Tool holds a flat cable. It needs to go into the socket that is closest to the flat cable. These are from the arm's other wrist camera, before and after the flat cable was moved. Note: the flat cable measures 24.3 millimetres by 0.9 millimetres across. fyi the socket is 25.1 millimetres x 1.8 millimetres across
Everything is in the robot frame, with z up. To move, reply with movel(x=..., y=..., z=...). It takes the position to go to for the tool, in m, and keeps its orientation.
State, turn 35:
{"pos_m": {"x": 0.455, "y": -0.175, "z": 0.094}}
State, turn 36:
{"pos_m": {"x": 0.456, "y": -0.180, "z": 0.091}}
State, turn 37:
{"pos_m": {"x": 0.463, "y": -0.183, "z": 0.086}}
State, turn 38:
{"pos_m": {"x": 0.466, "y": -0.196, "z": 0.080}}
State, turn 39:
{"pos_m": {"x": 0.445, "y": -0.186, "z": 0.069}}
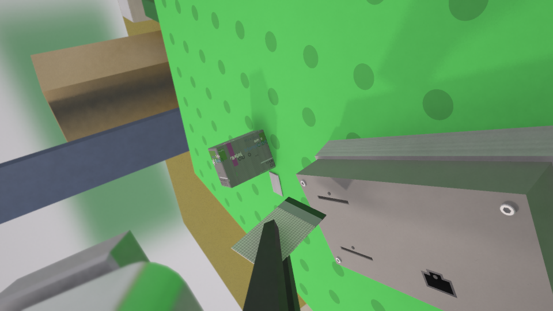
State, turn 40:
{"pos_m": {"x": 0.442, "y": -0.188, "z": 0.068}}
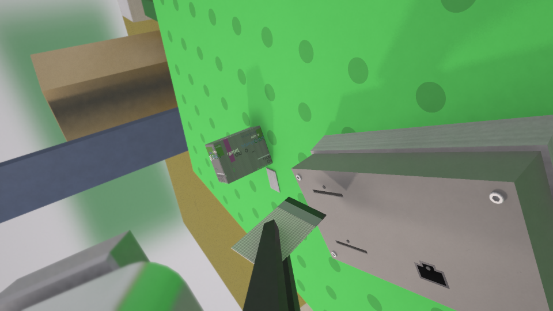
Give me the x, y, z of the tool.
{"x": 0.442, "y": -0.188, "z": 0.068}
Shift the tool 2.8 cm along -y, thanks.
movel(x=0.442, y=-0.216, z=0.068)
